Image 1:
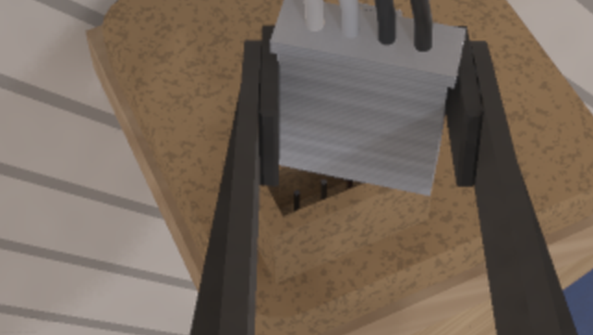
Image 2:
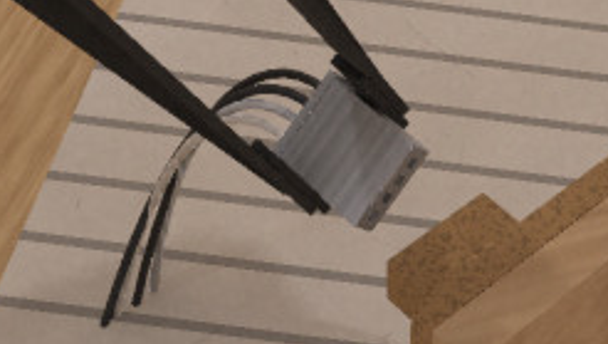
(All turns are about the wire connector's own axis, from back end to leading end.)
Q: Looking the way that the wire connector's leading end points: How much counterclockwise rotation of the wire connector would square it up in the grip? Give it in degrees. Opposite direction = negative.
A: 14
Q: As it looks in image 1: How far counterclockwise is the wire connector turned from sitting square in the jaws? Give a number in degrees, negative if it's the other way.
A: -14
